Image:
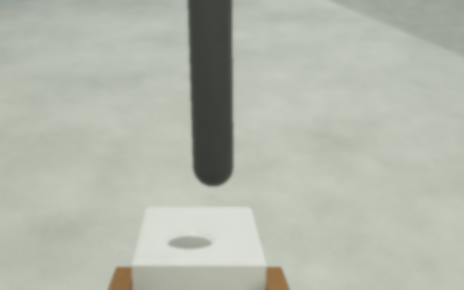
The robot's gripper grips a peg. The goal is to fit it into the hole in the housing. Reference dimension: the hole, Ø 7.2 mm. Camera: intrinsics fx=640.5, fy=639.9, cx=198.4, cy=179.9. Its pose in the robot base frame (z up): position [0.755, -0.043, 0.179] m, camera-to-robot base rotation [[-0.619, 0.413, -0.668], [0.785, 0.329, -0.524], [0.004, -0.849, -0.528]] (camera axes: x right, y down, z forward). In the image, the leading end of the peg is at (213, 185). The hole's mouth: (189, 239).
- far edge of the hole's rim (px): (190, 231)
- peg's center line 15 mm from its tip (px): (211, 87)
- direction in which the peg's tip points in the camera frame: [0.03, 0.94, 0.33]
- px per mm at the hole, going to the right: 6.1
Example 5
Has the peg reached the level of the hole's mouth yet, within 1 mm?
no
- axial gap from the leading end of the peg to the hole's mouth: 10.4 mm
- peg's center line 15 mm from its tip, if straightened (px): (214, 86)
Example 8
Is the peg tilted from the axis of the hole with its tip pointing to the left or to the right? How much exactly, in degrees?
2° right
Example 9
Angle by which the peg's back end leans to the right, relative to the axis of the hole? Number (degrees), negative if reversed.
-2
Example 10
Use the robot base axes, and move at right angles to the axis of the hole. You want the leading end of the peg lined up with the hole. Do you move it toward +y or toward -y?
-y
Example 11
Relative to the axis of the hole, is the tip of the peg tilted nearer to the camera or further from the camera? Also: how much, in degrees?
4° further
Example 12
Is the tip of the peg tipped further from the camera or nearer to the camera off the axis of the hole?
further
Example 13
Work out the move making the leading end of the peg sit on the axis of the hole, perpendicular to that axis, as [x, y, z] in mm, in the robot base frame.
[-1.1, -5.6, -1.3]
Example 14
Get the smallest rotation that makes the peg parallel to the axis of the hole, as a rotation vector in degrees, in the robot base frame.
[1, -4, 0]
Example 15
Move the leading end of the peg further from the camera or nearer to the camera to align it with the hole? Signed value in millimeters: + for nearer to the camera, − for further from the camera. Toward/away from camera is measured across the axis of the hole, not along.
-4.5
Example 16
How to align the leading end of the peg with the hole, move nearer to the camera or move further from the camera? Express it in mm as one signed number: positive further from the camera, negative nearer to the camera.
+4.5
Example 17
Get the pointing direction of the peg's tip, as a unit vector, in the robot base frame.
[0.15, 0.16, -0.98]
